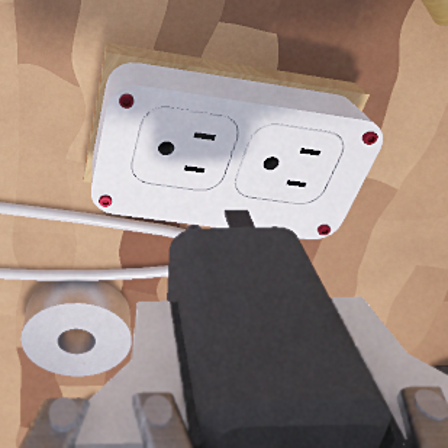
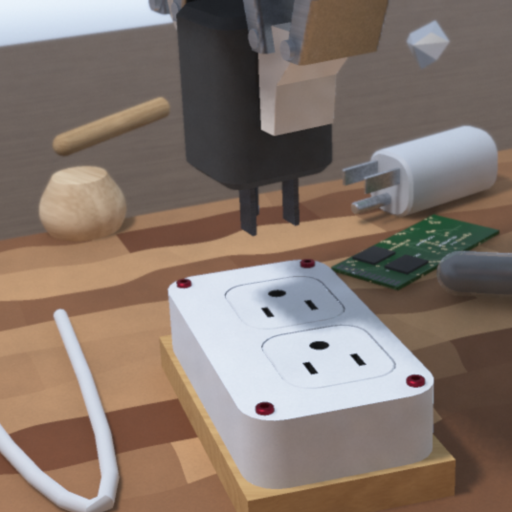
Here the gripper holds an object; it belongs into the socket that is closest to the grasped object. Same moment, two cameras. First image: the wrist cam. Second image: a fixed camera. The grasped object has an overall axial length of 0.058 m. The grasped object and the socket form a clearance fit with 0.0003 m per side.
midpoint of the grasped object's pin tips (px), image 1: [214, 229]
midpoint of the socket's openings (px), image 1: [184, 150]
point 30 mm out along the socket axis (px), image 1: [201, 211]
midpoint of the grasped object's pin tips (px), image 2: [261, 222]
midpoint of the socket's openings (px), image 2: [283, 301]
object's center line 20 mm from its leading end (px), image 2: [257, 150]
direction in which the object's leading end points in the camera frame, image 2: [0.07, 0.92, 0.40]
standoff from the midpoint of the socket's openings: 27 mm
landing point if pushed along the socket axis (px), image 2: [265, 314]
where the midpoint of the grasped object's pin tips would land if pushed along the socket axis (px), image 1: [196, 172]

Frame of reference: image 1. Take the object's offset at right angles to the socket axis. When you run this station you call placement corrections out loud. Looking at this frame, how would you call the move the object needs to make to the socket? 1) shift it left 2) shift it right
1

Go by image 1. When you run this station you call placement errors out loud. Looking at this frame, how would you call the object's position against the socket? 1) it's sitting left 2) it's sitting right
2

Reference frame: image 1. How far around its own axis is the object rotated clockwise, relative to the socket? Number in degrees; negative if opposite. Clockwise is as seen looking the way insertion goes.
-11

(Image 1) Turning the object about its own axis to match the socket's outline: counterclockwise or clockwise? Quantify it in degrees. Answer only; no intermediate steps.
11 deg clockwise

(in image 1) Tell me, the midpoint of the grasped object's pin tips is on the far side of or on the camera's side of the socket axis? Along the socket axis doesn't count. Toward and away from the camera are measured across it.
far side

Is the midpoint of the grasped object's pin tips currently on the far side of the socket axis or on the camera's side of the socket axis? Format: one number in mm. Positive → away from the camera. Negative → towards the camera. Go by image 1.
9

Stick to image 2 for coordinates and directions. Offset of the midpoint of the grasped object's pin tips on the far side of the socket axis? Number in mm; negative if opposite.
-8
